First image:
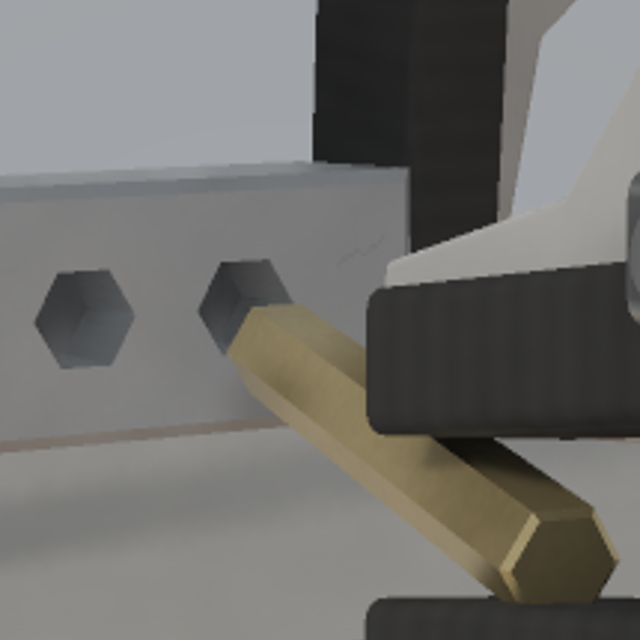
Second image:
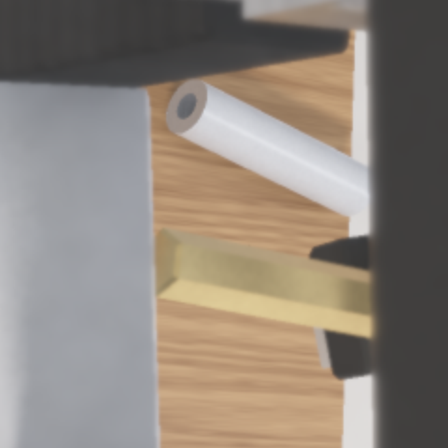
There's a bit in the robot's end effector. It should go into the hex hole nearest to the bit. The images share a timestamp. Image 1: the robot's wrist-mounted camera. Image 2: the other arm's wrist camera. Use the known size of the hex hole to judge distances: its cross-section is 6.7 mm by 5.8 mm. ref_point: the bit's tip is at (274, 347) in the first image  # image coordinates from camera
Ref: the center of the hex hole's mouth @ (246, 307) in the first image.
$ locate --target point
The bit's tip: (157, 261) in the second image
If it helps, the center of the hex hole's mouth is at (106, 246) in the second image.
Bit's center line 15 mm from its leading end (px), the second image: (279, 286)
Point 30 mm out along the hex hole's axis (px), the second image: (384, 245)
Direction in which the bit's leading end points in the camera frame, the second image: [-0.82, -0.14, -0.55]
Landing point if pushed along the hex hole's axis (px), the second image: (95, 262)
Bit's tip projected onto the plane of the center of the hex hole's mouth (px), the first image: (228, 338)
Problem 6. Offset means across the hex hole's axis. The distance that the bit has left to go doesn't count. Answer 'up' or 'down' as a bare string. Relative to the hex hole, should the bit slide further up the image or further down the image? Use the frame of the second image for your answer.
up
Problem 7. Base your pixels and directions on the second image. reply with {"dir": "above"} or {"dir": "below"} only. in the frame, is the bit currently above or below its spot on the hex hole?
{"dir": "below"}
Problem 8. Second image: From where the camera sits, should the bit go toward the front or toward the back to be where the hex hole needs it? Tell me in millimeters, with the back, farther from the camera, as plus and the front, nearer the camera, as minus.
-2 mm
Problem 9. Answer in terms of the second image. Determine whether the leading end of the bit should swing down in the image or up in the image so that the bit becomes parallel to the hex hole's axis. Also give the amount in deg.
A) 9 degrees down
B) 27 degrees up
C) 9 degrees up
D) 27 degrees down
A
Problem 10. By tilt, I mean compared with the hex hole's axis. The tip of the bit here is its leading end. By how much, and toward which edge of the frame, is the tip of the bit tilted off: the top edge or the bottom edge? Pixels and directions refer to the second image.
9° toward the top edge
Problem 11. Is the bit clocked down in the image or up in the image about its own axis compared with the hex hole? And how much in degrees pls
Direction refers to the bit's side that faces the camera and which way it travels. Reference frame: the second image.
1 degree down
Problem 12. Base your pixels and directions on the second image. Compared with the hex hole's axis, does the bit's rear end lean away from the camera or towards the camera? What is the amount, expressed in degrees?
8 degrees away
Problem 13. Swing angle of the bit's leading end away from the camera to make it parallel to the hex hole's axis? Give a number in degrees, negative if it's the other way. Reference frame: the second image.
+8
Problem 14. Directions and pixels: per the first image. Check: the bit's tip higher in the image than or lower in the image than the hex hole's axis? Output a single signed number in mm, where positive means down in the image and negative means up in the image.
+2
